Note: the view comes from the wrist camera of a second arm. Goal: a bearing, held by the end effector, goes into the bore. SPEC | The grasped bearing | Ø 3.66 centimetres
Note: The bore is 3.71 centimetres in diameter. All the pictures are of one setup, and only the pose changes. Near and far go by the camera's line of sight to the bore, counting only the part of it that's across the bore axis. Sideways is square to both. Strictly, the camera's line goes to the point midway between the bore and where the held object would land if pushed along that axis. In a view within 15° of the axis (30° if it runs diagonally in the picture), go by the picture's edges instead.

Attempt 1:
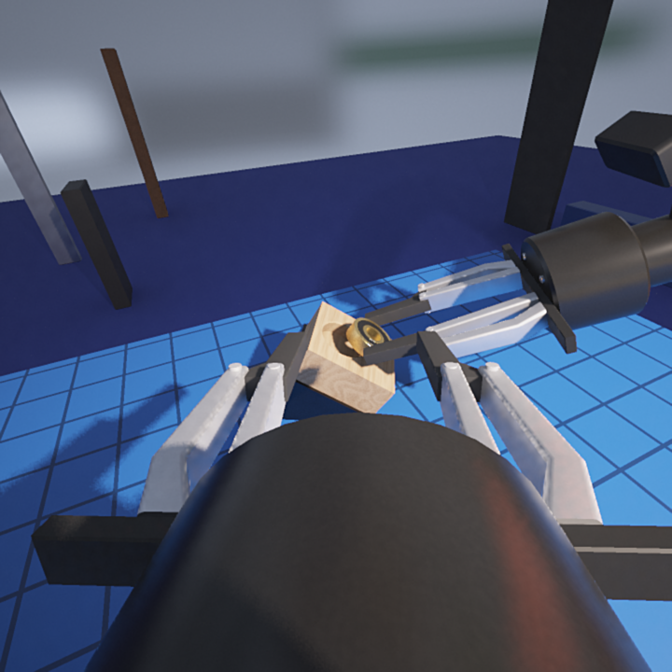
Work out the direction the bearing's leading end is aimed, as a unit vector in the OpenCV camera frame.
[-0.54, 0.68, 0.50]

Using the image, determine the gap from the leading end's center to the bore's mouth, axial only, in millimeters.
5

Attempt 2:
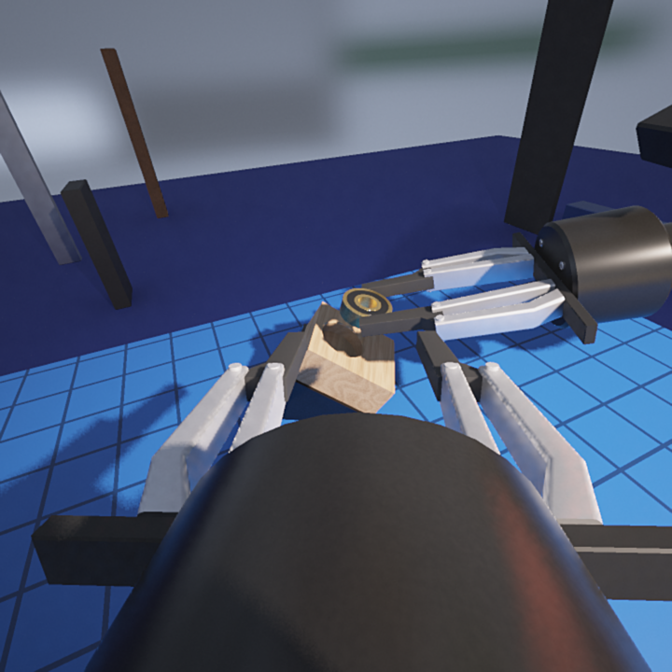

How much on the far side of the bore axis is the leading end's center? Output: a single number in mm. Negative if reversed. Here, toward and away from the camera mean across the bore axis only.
-6

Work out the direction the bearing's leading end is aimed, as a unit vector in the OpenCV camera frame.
[-0.22, 0.76, 0.61]

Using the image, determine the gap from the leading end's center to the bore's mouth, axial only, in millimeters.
32

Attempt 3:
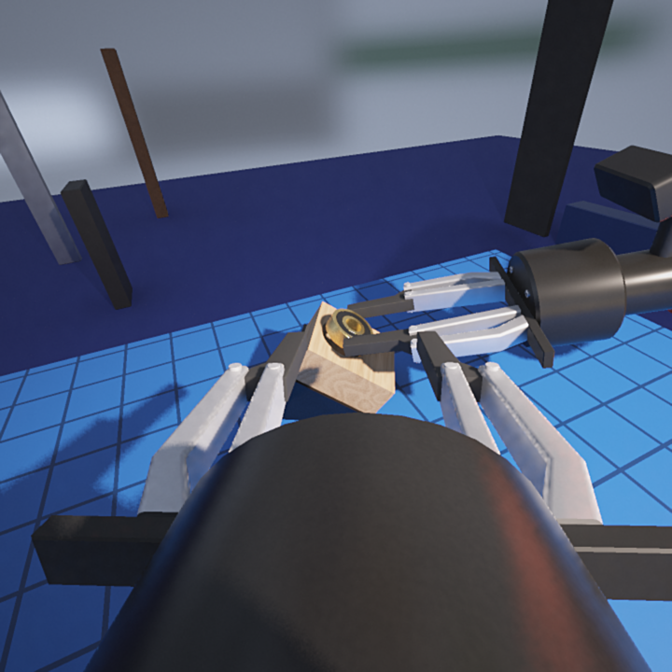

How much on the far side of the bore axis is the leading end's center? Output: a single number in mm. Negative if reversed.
0

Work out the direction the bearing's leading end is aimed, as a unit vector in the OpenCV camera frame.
[-0.50, 0.68, 0.54]

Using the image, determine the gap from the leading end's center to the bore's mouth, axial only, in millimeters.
5

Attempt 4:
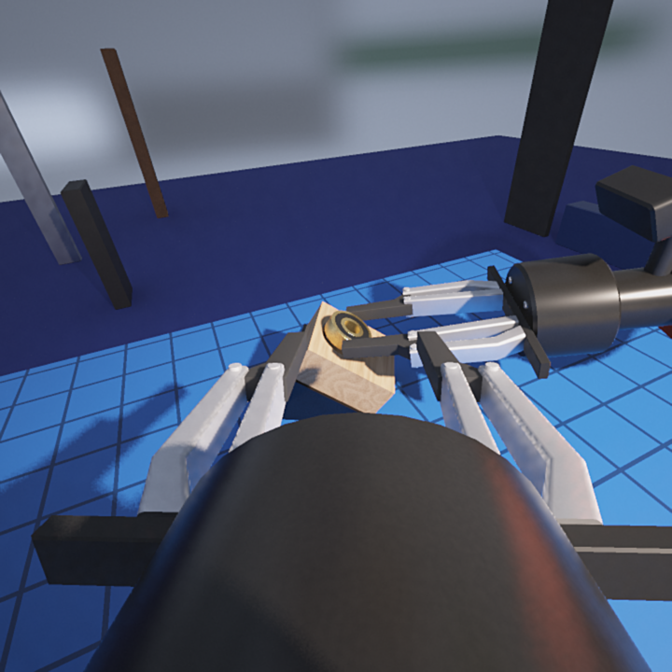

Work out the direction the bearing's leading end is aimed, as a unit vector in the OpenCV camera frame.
[-0.50, 0.67, 0.54]

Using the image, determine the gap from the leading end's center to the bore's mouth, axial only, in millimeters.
2

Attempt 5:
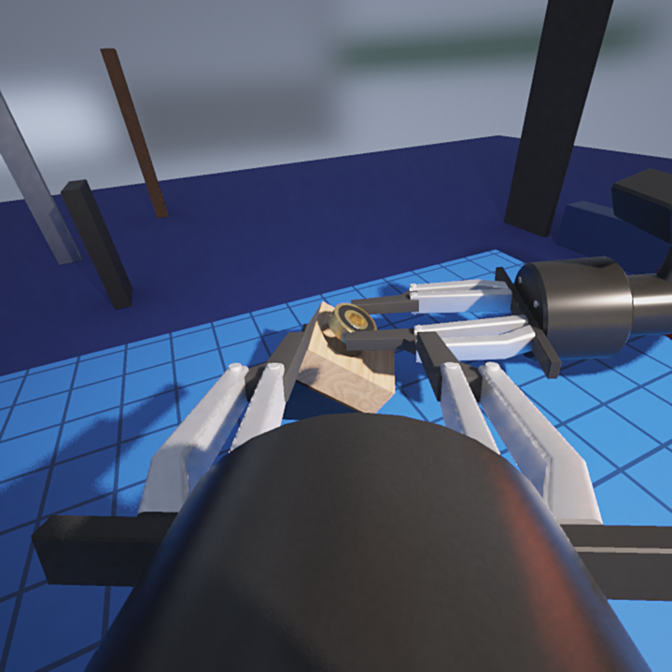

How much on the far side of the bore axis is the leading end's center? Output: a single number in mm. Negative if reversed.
-2

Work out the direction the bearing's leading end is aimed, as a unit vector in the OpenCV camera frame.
[-0.47, 0.68, 0.56]

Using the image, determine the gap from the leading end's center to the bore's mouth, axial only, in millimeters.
11

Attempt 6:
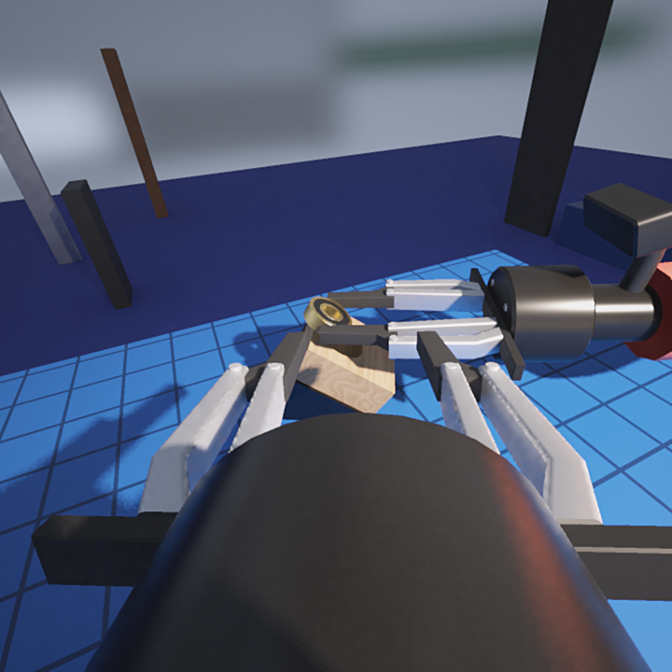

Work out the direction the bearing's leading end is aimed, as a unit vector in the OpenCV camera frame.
[-0.50, 0.72, 0.48]

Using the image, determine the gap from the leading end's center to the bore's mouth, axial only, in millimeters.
5

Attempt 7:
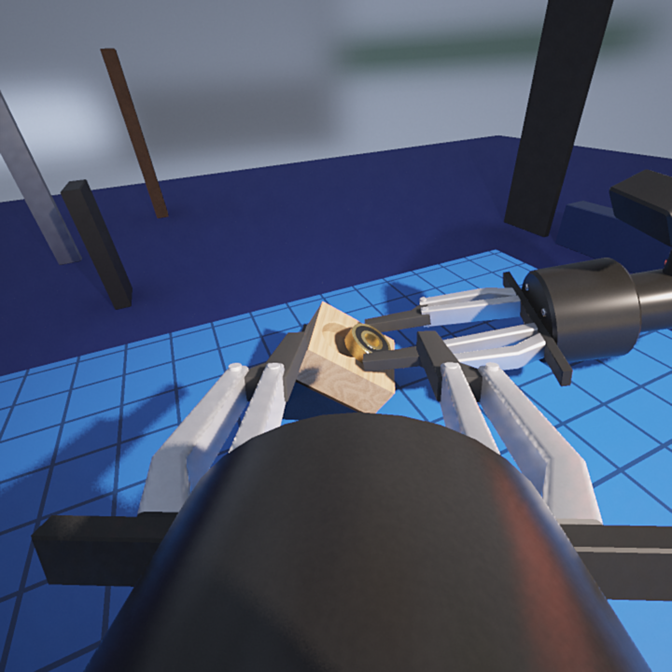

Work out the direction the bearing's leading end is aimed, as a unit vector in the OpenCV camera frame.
[-0.50, 0.68, 0.54]

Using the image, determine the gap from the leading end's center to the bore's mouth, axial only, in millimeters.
0

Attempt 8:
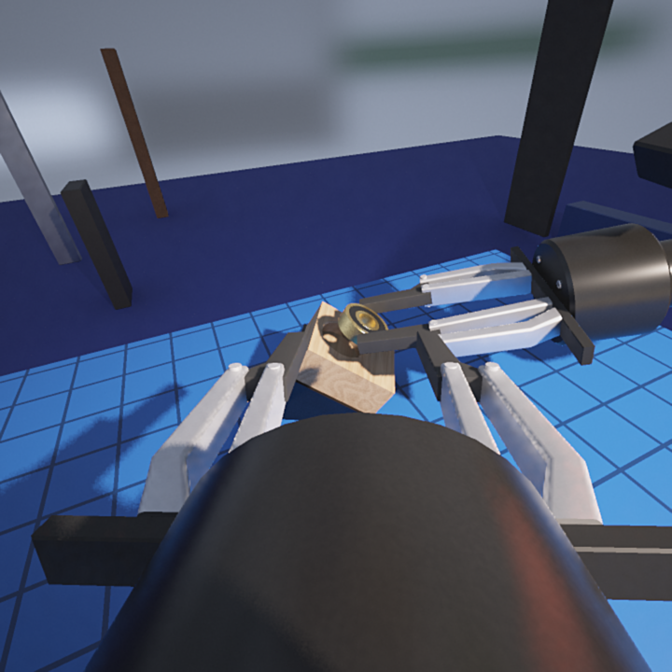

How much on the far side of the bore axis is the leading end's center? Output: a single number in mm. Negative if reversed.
-12

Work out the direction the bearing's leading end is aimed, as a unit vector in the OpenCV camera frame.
[-0.50, 0.70, 0.51]

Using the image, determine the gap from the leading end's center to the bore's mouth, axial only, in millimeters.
22
